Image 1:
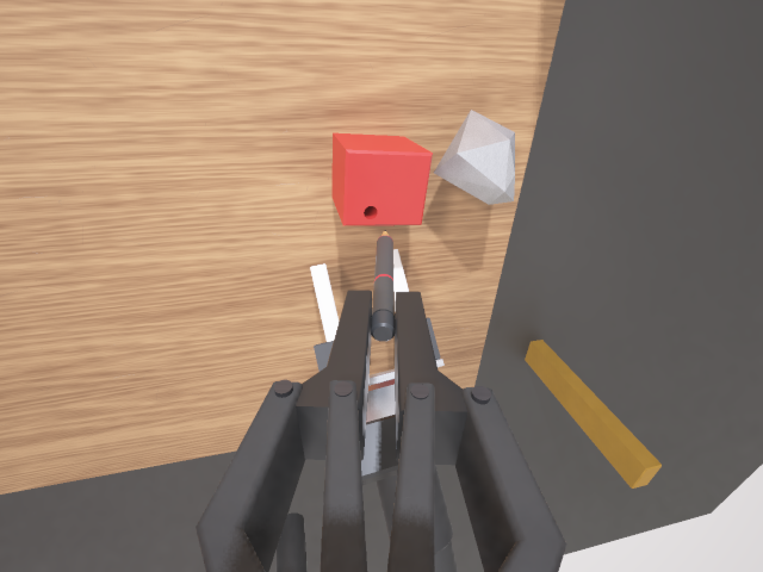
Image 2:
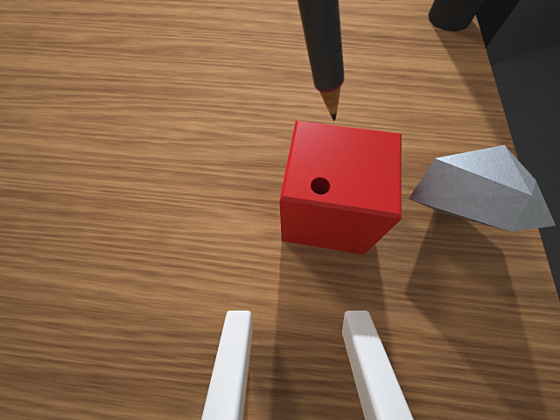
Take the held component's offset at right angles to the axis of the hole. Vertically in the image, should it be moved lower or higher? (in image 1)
Lower
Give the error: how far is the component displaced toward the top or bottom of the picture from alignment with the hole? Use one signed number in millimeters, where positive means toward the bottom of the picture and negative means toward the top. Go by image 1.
-3.7 mm
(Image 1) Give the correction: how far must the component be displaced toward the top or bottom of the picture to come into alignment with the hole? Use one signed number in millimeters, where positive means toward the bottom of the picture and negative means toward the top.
+3.7 mm
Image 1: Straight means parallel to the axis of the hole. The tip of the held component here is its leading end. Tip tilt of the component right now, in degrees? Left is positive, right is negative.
-15°
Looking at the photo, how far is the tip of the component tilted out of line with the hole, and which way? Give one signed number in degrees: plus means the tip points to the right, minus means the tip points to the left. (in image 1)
15°
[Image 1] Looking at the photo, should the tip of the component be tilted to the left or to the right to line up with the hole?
To the left.
